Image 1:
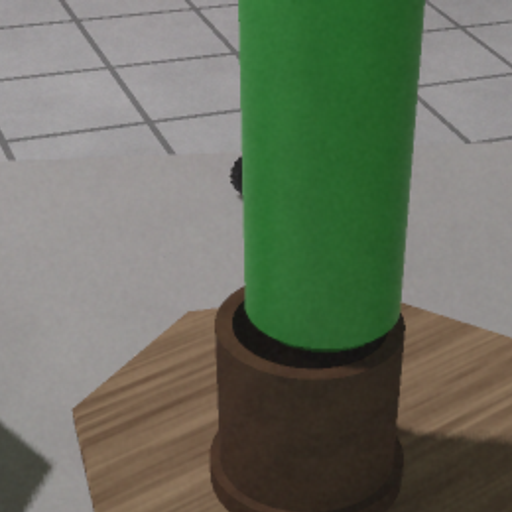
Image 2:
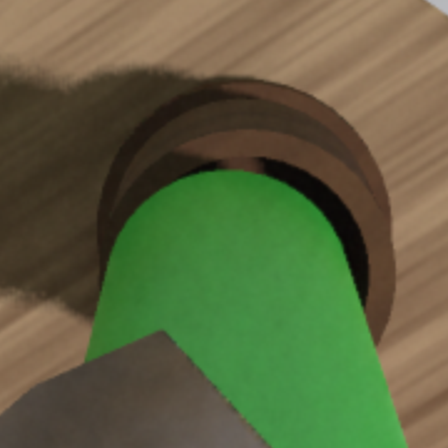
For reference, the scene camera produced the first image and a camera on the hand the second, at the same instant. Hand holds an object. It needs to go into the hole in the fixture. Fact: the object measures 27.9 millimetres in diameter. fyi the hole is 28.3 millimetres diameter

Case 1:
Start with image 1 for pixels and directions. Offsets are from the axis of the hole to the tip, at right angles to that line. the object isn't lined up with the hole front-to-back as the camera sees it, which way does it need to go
forward, toward the camera
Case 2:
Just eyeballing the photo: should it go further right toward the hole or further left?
It should go further left.
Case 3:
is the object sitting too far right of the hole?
yes
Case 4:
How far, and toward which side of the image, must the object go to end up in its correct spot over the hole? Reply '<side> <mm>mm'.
left 2mm
